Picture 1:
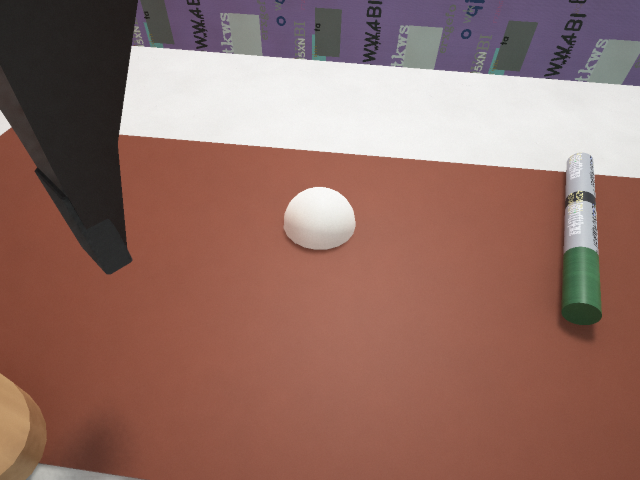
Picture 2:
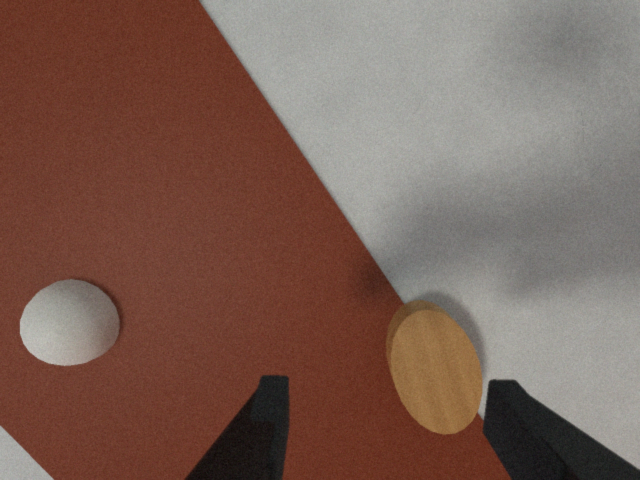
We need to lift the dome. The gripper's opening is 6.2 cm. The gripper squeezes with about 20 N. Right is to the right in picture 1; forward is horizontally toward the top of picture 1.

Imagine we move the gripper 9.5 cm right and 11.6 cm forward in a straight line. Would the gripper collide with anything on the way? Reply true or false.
false
